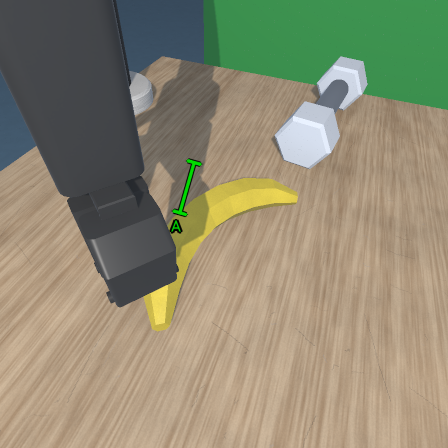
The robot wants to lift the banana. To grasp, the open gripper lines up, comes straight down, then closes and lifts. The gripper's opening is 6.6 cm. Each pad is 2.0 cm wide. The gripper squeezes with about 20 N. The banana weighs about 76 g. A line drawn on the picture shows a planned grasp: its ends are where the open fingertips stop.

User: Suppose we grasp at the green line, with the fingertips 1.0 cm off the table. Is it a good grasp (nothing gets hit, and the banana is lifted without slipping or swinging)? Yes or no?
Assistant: No
